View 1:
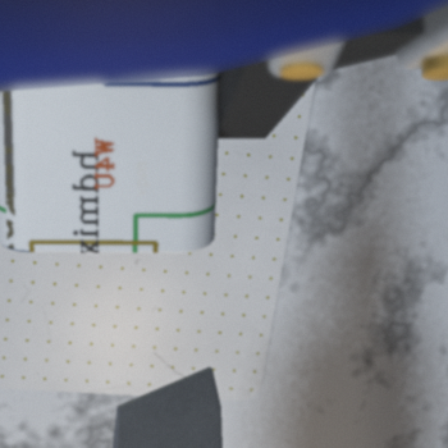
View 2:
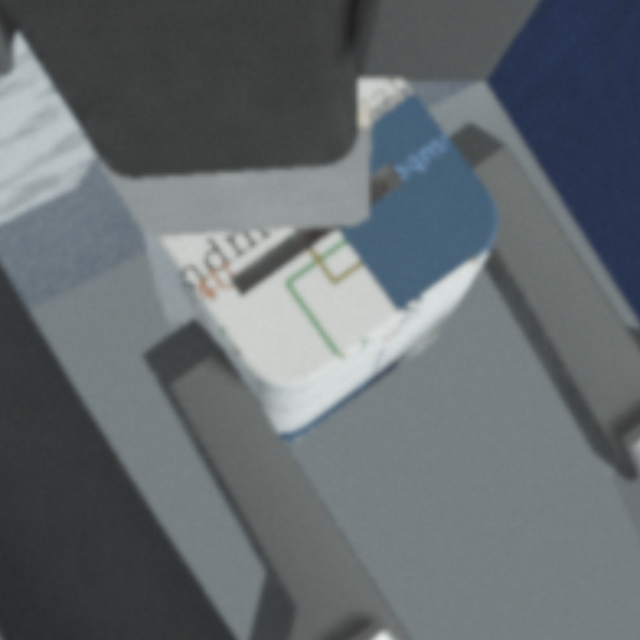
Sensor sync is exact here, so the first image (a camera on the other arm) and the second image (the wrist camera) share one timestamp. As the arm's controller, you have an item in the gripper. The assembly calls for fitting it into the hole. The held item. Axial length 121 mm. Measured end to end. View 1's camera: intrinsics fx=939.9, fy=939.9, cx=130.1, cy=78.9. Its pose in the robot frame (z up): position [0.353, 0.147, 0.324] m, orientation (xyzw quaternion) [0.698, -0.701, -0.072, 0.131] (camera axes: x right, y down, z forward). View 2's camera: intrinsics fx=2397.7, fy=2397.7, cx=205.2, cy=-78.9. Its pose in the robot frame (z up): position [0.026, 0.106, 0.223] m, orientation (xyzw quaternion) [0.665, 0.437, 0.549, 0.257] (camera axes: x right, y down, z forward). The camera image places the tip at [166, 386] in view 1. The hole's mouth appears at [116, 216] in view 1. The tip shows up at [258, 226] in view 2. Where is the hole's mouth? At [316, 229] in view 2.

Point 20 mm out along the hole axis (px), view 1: [116, 328]
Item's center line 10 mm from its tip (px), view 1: [168, 437]
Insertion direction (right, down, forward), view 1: [0.01, -0.96, -0.28]
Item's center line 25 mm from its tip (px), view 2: [246, 188]
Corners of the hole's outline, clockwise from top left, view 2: [227, 278], [390, 162], [405, 182], [241, 298]
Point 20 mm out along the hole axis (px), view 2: [322, 196]
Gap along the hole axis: 31 mm
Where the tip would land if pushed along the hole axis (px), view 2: [256, 274]
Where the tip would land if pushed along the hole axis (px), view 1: [169, 217]
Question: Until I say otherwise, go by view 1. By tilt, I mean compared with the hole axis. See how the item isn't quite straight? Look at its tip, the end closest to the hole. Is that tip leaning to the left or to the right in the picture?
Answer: Left
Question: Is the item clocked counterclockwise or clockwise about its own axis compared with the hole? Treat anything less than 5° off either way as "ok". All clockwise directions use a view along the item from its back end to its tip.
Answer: Clockwise
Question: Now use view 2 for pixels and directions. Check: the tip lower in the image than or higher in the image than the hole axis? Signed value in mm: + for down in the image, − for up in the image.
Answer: 5
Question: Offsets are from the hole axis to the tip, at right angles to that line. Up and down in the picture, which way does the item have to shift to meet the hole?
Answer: Up
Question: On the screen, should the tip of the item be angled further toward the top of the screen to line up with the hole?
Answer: No
